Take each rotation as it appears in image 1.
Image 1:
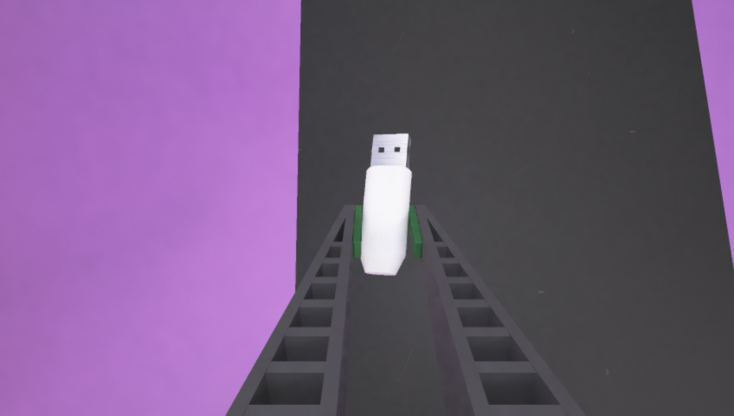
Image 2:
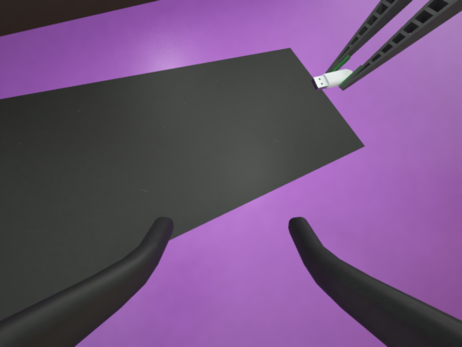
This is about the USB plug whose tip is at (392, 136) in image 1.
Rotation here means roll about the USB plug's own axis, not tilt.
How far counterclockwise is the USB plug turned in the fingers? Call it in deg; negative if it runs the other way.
15

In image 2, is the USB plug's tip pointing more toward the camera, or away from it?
toward
